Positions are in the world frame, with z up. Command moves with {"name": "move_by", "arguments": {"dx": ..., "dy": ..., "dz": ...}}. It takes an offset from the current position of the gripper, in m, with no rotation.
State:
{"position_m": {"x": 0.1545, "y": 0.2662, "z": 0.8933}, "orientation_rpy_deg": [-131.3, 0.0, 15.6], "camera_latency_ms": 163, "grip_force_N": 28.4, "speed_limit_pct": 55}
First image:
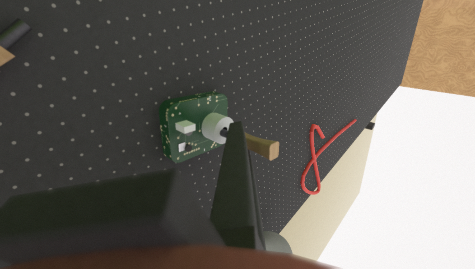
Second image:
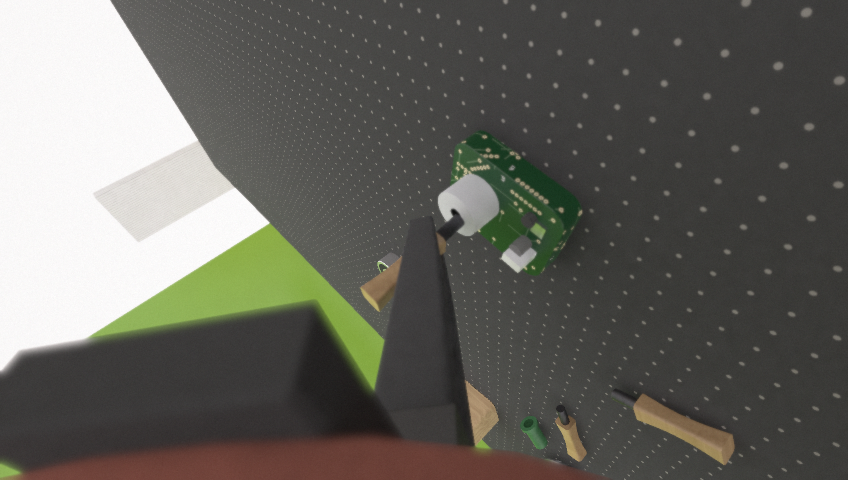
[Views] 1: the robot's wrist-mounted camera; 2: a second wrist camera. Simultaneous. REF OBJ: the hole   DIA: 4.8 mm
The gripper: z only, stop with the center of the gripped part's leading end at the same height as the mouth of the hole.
{"name": "move_by", "arguments": {"dx": 0.0000, "dy": 0.0000, "dz": -0.0007}}
